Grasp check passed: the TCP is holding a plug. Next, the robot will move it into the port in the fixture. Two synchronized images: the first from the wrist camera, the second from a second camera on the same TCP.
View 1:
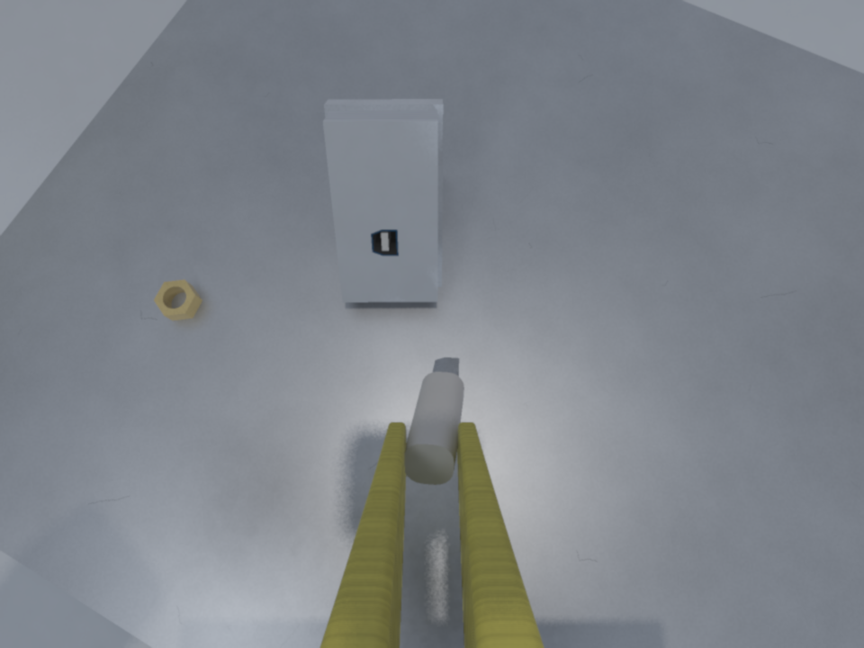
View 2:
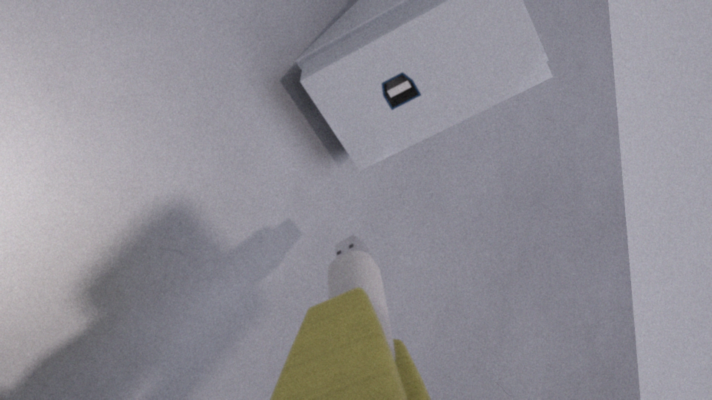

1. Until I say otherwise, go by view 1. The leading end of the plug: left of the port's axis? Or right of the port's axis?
right

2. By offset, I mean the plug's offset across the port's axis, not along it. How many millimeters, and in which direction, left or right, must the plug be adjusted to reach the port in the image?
21.6 mm, left
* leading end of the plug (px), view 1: (447, 368)

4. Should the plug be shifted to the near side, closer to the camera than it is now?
Yes

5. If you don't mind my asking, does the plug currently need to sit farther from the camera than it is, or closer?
closer
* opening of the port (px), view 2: (399, 90)
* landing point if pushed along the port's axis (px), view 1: (444, 311)
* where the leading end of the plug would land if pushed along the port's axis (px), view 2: (352, 183)
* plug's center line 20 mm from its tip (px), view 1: (440, 404)
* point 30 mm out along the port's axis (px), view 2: (406, 142)
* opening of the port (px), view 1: (384, 243)
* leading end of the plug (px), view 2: (351, 249)
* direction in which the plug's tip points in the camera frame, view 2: [-0.06, -0.39, 0.92]

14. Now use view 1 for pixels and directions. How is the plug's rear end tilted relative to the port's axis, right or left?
left

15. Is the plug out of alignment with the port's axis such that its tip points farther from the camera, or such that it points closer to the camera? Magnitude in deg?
8 degrees farther
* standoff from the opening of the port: 32.5 mm

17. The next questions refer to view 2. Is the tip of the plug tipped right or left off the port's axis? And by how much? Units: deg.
4 degrees left

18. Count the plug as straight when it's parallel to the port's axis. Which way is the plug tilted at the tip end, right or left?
Left

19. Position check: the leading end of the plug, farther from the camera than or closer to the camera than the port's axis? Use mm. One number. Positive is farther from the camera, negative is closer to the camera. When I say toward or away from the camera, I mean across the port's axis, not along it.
29.7

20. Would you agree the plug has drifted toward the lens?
No

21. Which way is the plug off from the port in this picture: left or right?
left

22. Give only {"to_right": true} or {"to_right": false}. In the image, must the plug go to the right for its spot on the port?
{"to_right": true}
